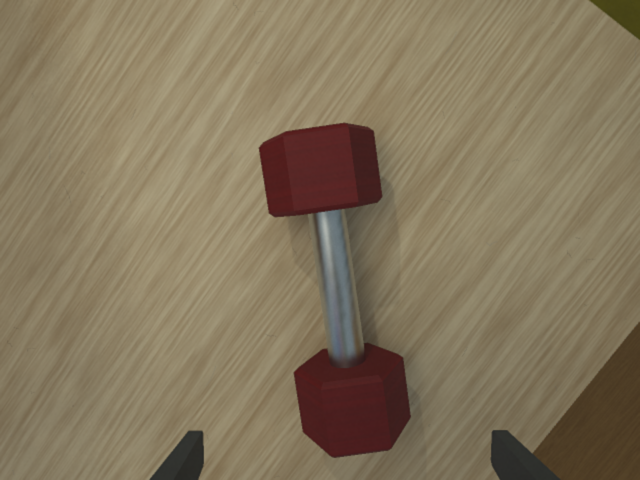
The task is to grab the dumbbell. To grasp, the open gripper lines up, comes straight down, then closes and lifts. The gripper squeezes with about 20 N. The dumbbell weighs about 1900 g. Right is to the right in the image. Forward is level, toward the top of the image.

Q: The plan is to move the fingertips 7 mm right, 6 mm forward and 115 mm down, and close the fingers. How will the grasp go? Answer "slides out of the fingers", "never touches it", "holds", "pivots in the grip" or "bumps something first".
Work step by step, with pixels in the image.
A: Open fingertips: (262, 334) and (431, 334)
Their height above the table: 37 mm
Way in: clear.
The fingers overlap it by 6 mm from their tips.
They meet a corner or a slope.
That's too steep for friction to hold.
Answer: slides out of the fingers

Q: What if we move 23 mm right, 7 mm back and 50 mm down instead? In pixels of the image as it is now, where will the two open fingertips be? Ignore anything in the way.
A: (278, 402) and (497, 402)

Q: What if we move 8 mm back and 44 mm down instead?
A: (228, 410) and (454, 409)

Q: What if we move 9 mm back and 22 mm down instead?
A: (218, 437) and (470, 436)

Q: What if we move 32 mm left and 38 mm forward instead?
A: (115, 349) and (409, 348)

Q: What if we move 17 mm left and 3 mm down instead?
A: (161, 442) and (444, 442)

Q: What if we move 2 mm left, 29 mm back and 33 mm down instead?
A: (221, 464) and (455, 463)

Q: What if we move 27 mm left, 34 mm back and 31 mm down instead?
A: (163, 478) and (401, 477)
